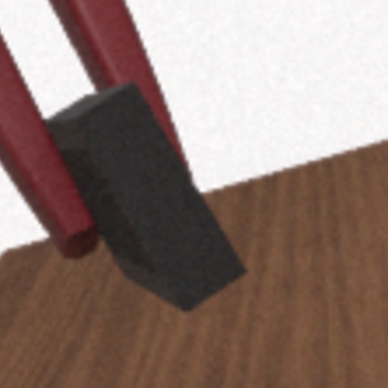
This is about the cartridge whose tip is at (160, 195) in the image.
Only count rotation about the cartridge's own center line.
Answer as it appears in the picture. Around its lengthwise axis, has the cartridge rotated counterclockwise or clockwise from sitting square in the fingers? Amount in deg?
Counterclockwise, 8°
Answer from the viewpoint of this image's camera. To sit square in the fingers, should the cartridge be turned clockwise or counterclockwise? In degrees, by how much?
Clockwise, 8°
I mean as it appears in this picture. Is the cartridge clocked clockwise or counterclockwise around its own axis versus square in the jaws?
Counterclockwise
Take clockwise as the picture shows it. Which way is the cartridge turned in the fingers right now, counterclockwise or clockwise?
Counterclockwise
